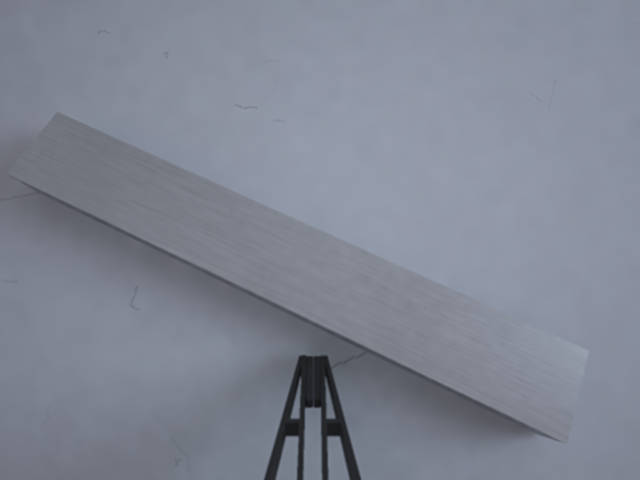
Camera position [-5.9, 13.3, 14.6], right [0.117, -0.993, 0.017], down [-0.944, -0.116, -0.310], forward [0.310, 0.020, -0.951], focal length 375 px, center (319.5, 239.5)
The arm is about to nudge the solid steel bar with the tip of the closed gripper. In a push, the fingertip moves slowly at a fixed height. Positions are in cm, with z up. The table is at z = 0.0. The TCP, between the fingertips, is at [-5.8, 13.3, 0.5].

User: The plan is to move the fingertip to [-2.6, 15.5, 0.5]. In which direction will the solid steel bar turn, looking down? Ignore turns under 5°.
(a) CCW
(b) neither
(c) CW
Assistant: b

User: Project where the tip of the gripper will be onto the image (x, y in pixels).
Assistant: [265, 267]

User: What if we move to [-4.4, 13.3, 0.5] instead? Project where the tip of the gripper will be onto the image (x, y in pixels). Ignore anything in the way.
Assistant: [318, 320]
